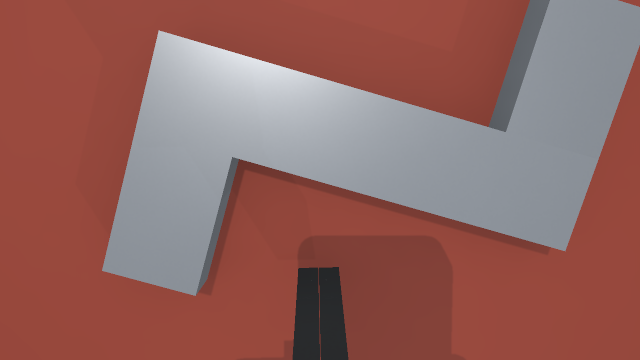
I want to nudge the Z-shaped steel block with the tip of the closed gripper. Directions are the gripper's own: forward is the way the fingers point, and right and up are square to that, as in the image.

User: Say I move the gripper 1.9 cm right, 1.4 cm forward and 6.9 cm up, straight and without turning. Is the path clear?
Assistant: No
